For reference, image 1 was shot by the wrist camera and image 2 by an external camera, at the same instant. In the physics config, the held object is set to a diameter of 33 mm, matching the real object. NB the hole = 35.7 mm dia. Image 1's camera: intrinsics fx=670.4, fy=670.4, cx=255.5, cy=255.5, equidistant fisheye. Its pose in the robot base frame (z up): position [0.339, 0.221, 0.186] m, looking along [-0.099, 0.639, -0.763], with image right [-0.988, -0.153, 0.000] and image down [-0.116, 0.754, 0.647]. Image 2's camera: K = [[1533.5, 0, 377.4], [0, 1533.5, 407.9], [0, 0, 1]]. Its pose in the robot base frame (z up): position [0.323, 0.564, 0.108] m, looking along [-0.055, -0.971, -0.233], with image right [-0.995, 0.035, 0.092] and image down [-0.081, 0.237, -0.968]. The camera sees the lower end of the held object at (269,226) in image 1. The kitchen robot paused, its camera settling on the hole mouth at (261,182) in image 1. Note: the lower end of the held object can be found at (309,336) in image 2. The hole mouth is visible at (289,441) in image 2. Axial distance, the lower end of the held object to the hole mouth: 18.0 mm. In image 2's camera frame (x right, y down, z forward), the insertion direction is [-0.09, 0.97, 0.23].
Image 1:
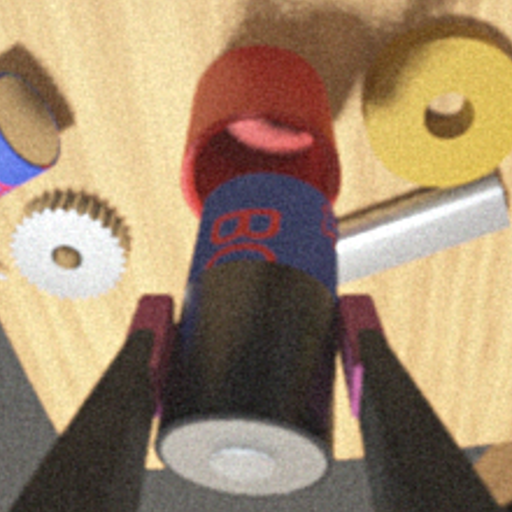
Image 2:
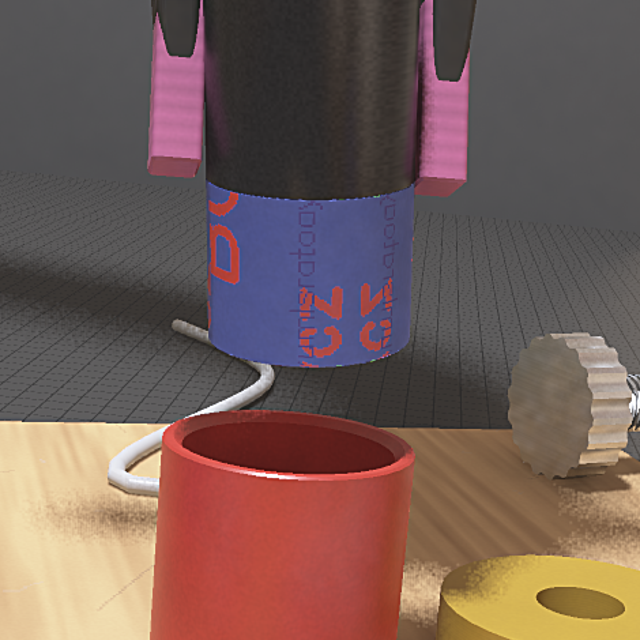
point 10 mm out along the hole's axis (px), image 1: (261,205)
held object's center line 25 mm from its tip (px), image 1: (260,308)
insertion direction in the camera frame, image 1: [0.00, -0.65, 0.76]
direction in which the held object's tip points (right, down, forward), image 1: [0.09, -0.72, 0.69]
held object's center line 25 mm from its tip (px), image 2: (310,186)
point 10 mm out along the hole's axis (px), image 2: (294,382)
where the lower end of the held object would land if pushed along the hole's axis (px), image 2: (300,442)
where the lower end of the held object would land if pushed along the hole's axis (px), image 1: (268,183)
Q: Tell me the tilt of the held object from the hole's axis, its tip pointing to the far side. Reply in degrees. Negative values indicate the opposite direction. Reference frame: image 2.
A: 7
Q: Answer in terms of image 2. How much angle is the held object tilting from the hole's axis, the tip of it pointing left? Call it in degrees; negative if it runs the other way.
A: -4
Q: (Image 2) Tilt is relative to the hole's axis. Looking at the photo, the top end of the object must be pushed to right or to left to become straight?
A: right
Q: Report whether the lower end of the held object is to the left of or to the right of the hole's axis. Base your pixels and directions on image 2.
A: right
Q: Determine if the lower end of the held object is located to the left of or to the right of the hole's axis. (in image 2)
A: right
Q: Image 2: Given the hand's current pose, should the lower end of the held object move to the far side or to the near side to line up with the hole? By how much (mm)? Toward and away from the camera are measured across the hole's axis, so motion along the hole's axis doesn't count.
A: 0.1 mm to the far side
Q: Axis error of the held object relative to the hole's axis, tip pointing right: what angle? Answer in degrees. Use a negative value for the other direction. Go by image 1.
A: 5
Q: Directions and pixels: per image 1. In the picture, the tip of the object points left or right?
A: right
